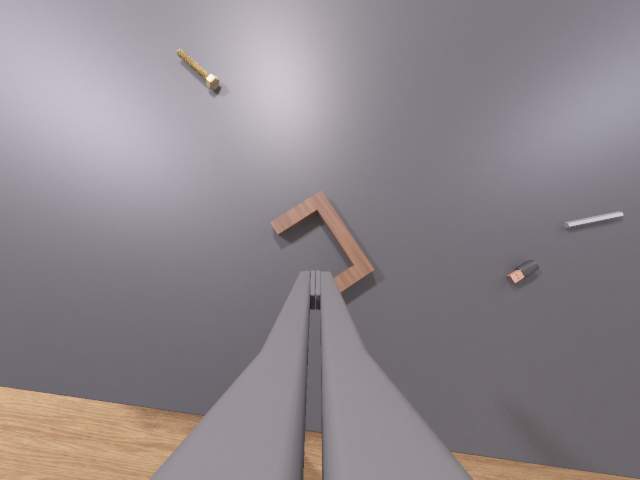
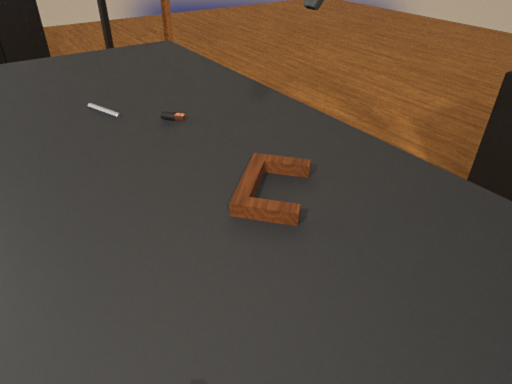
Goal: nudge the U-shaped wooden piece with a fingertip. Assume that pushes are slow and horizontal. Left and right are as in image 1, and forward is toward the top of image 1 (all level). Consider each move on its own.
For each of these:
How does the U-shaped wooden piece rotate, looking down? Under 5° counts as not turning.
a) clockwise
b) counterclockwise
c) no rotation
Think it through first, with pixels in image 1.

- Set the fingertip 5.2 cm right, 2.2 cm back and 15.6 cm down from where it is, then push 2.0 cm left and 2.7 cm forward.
Center of mass: (328, 242)
Path: (368, 294) to (348, 266)
Looking along the push, its line passes 0.1 cm right of the center of mass.
That leaves almost no lever to turn it.
Answer: c

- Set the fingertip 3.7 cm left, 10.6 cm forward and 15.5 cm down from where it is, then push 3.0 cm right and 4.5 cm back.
Center of mass: (328, 242)
Path: (280, 169) to (308, 212)
The line of the push goes through the center of mass.
That leaves almost no lever to turn it.
Answer: c

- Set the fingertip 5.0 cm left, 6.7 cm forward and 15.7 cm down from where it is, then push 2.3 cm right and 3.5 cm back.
Center of mass: (328, 242)
Path: (267, 206) to (288, 239)
Looking along the push, its line passes 3.2 cm right of the center of mass.
Pushing on the right turns it counterclockwise.
Answer: b
